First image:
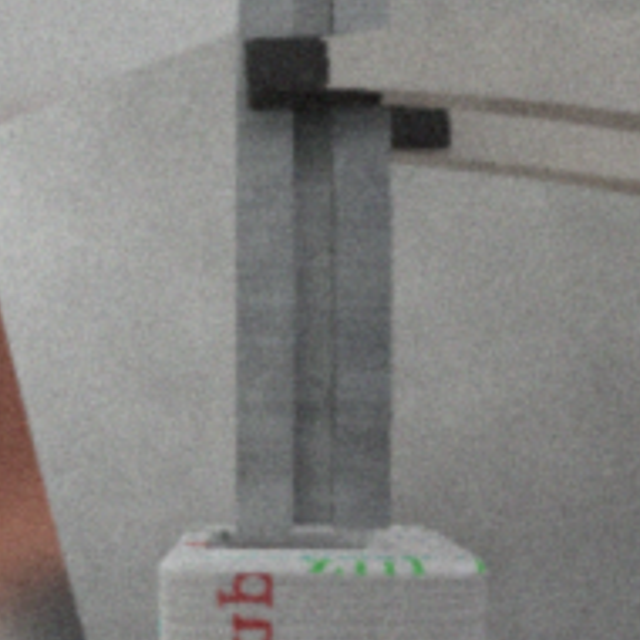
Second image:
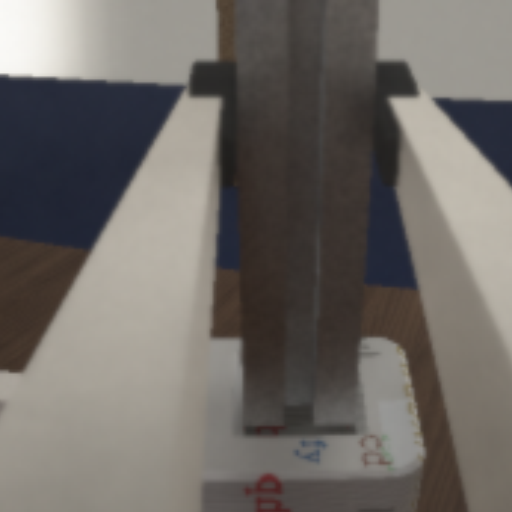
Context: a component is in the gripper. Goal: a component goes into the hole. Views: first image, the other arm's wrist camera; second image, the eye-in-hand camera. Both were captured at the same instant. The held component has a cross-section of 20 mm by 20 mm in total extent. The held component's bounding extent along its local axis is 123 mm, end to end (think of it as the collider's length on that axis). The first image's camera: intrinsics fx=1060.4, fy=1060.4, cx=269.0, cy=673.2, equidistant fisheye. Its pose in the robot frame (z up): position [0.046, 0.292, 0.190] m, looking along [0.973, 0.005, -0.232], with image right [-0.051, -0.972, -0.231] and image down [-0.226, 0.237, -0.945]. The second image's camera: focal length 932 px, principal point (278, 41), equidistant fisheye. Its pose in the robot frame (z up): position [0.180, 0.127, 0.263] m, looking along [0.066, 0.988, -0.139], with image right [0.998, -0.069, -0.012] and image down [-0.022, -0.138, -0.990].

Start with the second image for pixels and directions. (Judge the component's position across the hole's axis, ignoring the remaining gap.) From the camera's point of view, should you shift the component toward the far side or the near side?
The far side
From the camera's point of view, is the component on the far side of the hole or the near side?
The near side
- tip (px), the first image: (310, 523)
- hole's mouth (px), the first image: (297, 538)
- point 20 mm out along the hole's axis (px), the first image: (298, 395)
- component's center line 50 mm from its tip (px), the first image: (311, 169)
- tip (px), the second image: (297, 388)
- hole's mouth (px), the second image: (297, 390)
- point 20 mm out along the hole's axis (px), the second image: (299, 310)
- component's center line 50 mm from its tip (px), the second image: (301, 158)
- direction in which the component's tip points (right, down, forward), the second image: [0.00, 0.93, 0.36]
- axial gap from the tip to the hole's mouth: 2.1 mm
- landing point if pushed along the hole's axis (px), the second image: (296, 397)
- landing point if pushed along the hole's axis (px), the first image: (310, 539)
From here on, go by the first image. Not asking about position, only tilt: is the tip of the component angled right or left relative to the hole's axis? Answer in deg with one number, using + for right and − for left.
0
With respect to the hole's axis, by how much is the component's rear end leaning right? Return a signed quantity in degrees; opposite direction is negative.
0
